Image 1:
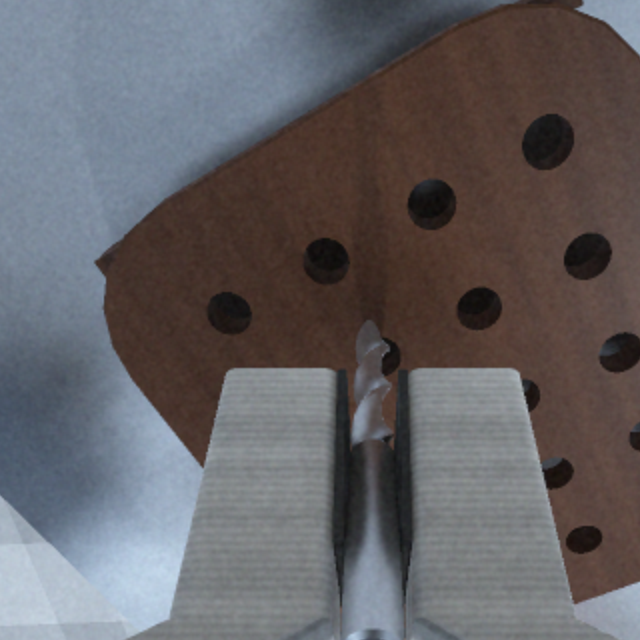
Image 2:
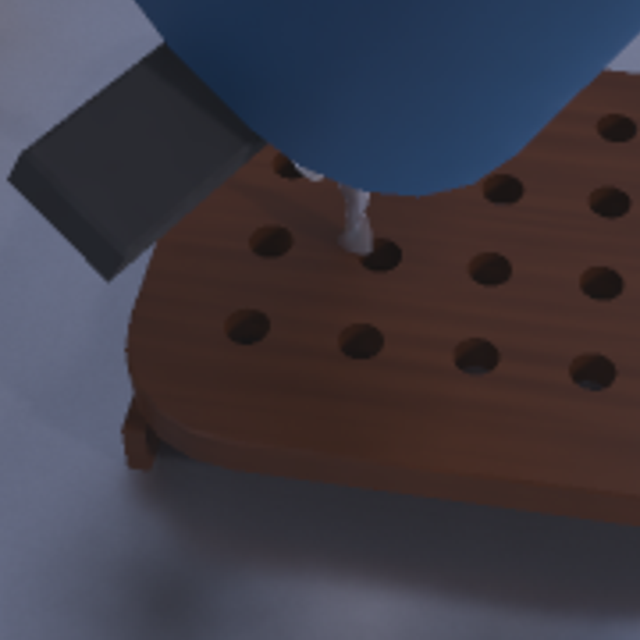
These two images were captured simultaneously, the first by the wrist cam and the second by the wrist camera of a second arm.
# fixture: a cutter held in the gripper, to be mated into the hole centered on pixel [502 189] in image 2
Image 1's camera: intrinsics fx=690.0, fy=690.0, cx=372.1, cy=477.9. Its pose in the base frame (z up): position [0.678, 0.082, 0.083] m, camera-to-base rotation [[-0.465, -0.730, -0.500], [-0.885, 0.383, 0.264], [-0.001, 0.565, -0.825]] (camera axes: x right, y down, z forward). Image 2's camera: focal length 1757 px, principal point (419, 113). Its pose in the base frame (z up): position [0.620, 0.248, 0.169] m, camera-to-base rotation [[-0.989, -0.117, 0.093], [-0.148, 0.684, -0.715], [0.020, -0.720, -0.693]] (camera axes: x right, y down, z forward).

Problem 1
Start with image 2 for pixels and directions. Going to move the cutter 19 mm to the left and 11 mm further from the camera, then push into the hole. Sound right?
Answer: Not yet. That move goes the wrong way. Move the cutter 19 mm to the right and 11 mm further from the camera. Then push it straight in.
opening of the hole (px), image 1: (519, 397)
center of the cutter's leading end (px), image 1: (372, 334)
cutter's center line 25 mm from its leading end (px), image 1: (372, 430)
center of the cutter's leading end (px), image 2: (355, 247)
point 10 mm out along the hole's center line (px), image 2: (506, 136)
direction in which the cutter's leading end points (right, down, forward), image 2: [-0.01, 0.73, 0.69]
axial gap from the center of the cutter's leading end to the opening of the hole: 0 mm
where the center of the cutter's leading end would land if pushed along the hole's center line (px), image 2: (355, 248)
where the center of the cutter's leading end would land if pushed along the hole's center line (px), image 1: (372, 334)
